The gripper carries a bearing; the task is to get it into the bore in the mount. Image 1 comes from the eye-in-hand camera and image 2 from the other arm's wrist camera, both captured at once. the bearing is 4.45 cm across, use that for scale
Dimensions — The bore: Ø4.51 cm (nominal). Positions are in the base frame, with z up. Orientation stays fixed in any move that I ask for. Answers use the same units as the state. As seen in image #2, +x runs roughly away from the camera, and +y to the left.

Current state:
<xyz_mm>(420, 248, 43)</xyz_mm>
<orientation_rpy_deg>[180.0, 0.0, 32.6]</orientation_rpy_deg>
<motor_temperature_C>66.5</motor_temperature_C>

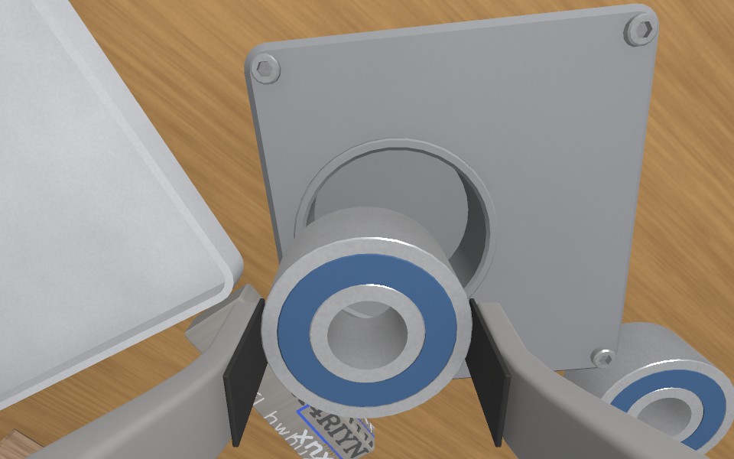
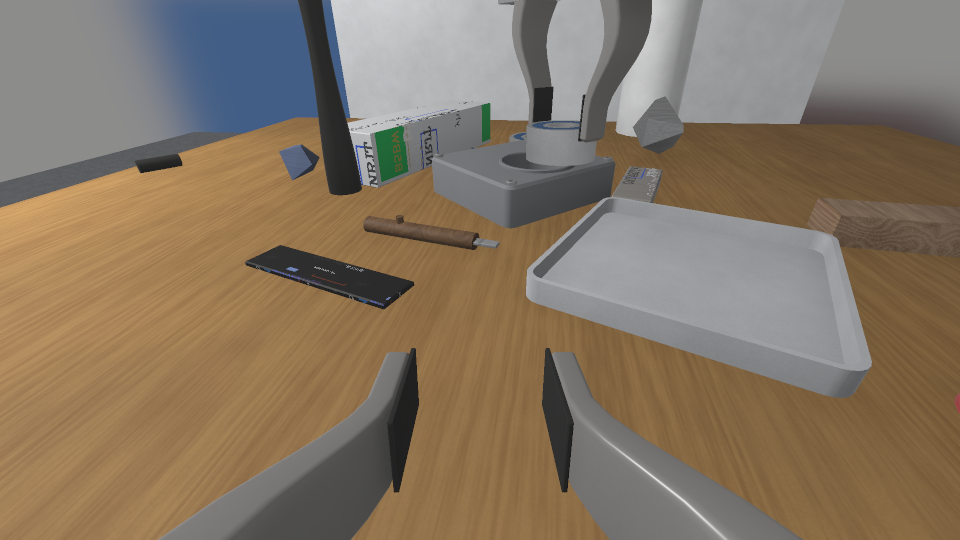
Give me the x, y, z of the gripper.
(420, 248, 43)
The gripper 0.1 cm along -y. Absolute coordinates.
(420, 247, 43)
